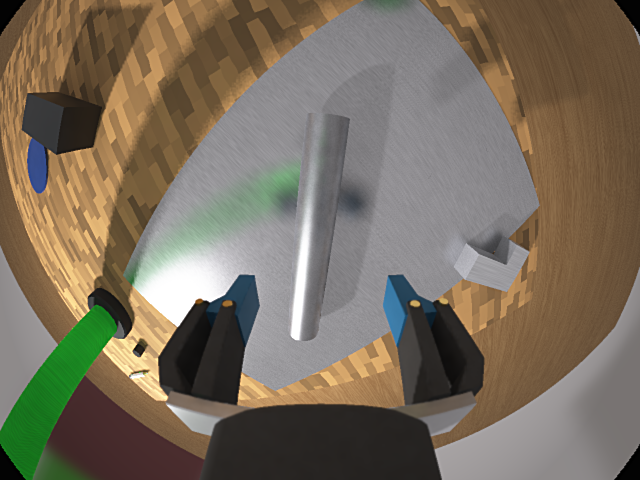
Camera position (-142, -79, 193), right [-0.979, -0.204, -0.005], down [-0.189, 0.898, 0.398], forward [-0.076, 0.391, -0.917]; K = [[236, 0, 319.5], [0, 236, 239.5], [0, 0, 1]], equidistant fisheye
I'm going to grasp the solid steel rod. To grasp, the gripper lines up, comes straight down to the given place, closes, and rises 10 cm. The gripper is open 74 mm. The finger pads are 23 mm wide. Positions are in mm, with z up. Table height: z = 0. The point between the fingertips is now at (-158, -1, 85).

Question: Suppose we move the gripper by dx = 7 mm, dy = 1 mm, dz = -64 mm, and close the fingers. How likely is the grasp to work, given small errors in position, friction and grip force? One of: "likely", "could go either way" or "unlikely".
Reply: unlikely

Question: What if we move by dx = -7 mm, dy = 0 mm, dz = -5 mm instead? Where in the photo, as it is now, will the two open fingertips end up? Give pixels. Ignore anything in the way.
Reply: (271, 288) and (394, 287)

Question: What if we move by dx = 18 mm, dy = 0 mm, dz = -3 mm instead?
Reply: (229, 281) and (354, 283)

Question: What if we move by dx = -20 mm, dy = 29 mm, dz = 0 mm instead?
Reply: (285, 331) and (397, 329)

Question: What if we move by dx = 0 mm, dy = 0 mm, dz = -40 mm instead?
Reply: (270, 259) and (372, 259)
